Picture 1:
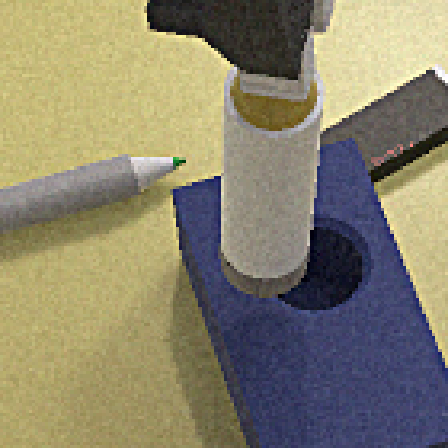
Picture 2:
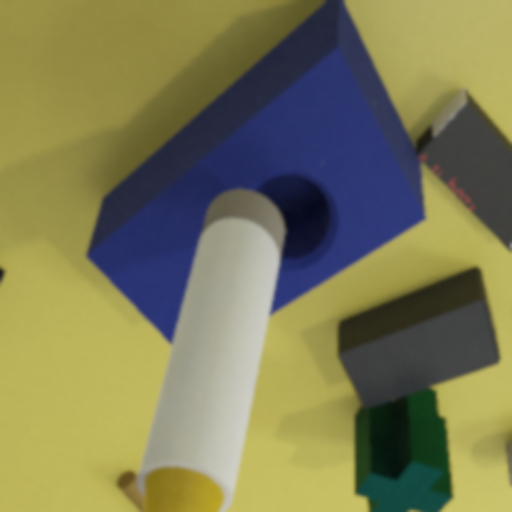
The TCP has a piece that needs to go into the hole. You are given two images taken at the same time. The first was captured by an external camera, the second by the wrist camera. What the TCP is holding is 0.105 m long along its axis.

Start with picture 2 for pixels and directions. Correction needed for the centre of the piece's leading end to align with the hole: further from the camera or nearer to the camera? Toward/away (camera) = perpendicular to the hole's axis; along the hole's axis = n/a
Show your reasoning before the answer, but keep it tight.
Picture 2: leading end at [245, 225], hole at [288, 223]
Picture 1: leading end at [264, 258], hole at [314, 264]
Let g be the gap along the axis, d the offset away from picture 2's camera, and s the offset to the right in picture 2
s ≈ -10.5 mm
In picture 2 it looks 0.9 mm out along the axis: 0.5 g + 0.86 d + 0.04 s = 0.9
In picture 1 it looks 1.9 mm out along the axis: 0.52 g - 0.38 d + 0.77 s = 1.9
Solving: g = 14.3 mm, d = -6.8 mm
Answer: further
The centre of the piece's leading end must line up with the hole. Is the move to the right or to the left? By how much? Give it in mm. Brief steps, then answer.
Leading end at [245, 225], hole at [288, 223]
Gap along the axis ≈ 14.3 mm
Pushed straight in, it lands at [249, 191]
Its miss has a component of 41.3 px to the left
Scale that way ≈ 3.95 px/mm
Offset = 41.3 / 3.95 = 10.5 mm
Answer: 10.5 mm right
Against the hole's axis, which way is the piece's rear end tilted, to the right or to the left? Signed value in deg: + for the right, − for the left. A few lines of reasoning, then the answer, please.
Leading end at [245, 225]
50 mm back along its center line: [208, 388]
If it were straight, that would be at [228, 370]
The difference has a component of 20.1 px to the left
At about 4.82 px/mm, that's 20.1 / 4.82 = 4.2 mm
Its rear end leans asin(4.2 / 50) = 5° that way, so its leading end points to the right
Answer: -5
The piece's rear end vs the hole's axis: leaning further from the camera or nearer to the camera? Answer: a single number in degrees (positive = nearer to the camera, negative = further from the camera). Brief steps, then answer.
Leading end at [245, 225]
50 mm back along its center line: [208, 388]
If it were straight, that would be at [228, 370]
The difference has a component of 22.7 px further from the camera
At about 3.88 px/mm, that's 22.7 / 3.88 = 5.9 mm
Its rear end leans asin(5.9 / 50) = 7° that way, so its leading end points nearer to the camera
Answer: -7
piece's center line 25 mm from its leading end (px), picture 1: [267, 208]
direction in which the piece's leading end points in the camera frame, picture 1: [-0.09, 0.43, 0.90]
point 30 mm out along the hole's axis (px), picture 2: [283, 298]
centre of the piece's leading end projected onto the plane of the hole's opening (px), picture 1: [267, 292]
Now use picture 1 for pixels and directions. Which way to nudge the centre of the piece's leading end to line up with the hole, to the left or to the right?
right
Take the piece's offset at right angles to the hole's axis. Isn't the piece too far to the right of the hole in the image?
No
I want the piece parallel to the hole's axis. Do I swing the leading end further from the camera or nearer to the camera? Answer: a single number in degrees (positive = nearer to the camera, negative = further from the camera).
7
